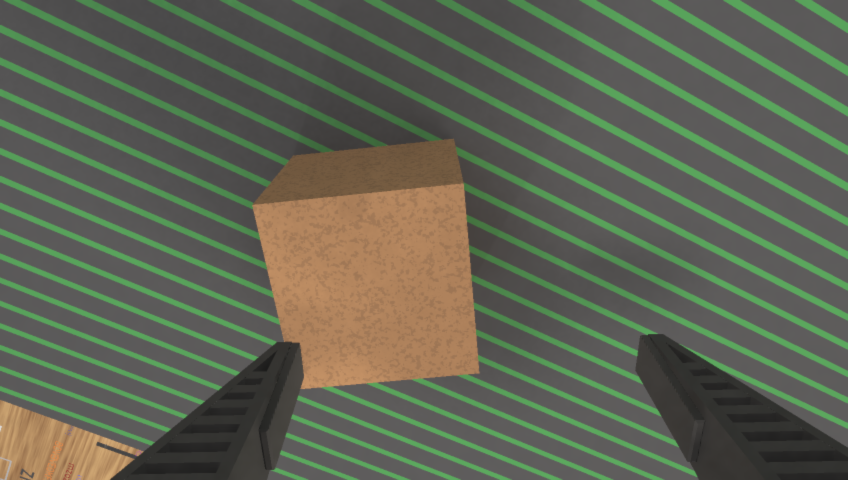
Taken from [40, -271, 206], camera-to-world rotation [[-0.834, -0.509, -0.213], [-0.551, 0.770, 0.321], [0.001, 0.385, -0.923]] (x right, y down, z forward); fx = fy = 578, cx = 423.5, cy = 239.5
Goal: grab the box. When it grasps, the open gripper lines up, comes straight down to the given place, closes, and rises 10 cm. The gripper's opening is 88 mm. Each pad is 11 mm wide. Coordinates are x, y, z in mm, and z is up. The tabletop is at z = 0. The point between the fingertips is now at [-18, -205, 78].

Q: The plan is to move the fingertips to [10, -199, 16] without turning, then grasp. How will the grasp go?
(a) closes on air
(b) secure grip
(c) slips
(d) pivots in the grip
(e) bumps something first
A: b

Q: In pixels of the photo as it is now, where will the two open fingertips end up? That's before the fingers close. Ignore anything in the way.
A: [258, 236] and [506, 231]

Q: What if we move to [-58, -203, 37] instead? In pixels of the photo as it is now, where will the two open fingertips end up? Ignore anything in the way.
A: [423, 350] and [679, 345]

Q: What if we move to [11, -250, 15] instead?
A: [327, 114] and [595, 108]

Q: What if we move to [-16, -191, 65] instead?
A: [282, 363] and [584, 357]
